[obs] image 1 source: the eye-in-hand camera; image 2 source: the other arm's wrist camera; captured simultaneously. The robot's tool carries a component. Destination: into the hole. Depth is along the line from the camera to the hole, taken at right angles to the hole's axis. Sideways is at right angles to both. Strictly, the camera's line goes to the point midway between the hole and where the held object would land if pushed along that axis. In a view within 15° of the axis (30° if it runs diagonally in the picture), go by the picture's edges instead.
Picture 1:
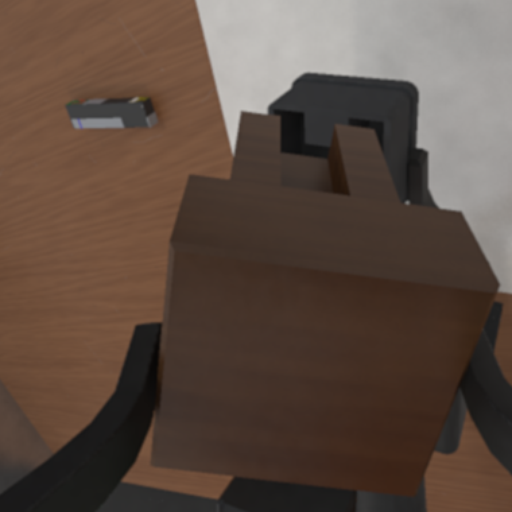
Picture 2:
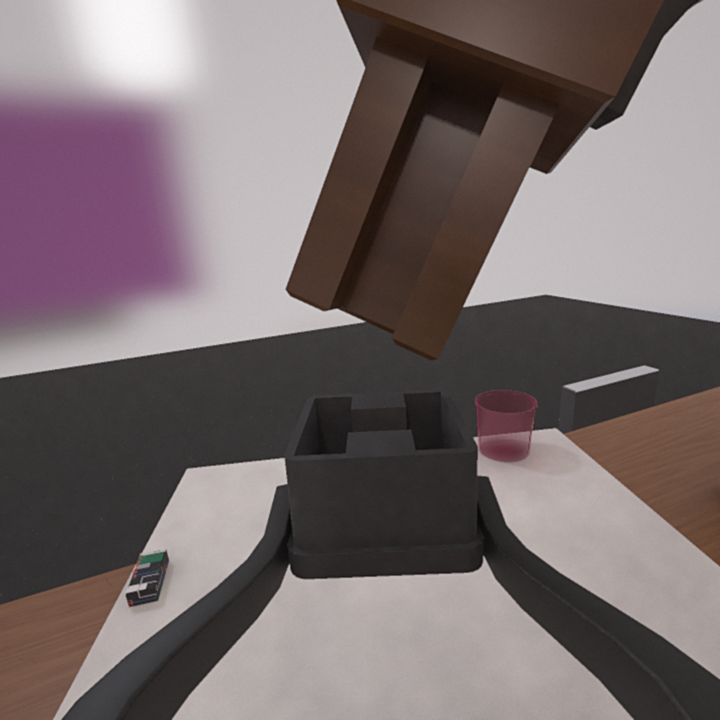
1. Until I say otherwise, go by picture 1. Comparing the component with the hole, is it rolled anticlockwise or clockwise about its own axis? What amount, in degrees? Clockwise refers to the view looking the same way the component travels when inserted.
clockwise, 12°

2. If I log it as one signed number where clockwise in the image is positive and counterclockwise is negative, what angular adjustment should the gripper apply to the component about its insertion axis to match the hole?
-12°

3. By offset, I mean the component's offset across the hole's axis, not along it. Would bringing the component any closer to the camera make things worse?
Yes

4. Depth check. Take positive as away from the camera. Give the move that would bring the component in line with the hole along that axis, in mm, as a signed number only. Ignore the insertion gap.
+7

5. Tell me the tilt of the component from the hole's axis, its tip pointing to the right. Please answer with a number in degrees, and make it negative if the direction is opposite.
-20

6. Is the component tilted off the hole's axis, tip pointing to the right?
no

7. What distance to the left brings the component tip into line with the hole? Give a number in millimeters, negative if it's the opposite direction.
-5

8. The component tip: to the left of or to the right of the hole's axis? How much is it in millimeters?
left, 5 mm

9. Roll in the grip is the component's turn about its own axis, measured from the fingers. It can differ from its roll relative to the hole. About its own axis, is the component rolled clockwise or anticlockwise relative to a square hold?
clockwise

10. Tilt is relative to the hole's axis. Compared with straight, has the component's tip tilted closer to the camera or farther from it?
Farther from the camera.

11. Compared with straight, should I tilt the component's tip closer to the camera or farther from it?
Closer to the camera.
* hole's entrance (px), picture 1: (327, 167)
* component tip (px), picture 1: (296, 176)
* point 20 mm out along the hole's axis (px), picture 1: (302, 195)
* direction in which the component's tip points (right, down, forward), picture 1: [0.02, -0.44, 0.90]
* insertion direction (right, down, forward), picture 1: [0.45, -0.41, 0.79]
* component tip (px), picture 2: (373, 321)
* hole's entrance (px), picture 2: (378, 418)
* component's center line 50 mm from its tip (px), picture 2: (457, 124)
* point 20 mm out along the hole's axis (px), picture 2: (375, 342)
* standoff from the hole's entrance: 24 mm
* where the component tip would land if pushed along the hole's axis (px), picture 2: (378, 407)
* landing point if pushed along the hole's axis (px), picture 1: (326, 144)

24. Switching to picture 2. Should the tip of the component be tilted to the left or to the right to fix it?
The tip should be tilted to the right.

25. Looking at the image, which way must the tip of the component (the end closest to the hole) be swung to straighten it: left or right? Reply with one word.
right
